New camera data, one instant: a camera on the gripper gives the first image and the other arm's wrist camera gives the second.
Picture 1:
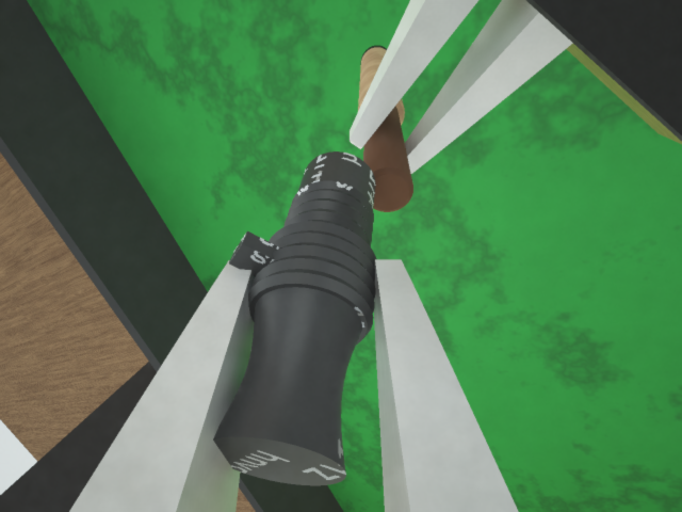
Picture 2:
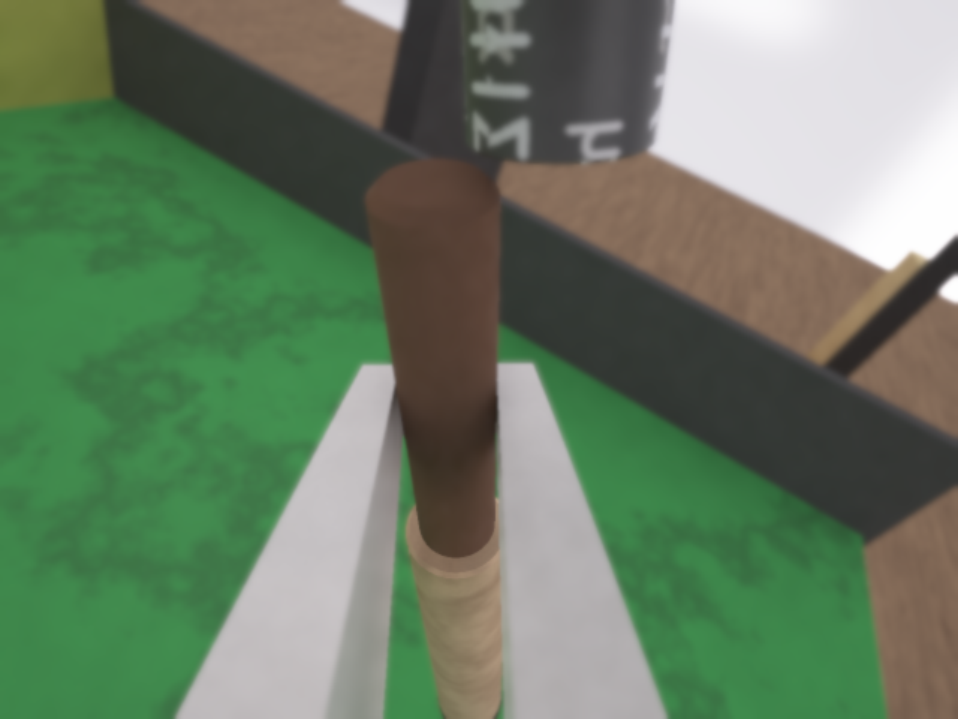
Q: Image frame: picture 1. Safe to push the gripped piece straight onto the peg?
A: No. Tilt the gripped piece's rear end 5 deg right and 9 deg towards the camera, pivoting on its leading end. Shift the gripped piece 11 mm right and 3 mm away from the camera. Then push it straight on.
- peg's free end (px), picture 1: [388, 192]
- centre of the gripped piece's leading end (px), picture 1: [339, 182]
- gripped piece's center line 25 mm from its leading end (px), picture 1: [320, 266]
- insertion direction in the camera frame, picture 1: [0.07, -0.59, 0.80]
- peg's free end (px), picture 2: [432, 181]
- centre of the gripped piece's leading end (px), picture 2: [559, 142]
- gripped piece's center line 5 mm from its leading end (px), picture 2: [562, 78]
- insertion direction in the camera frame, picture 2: [0.02, 0.74, 0.67]
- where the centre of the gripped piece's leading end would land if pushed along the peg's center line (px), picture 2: [557, 162]
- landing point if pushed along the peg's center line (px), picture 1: [339, 179]
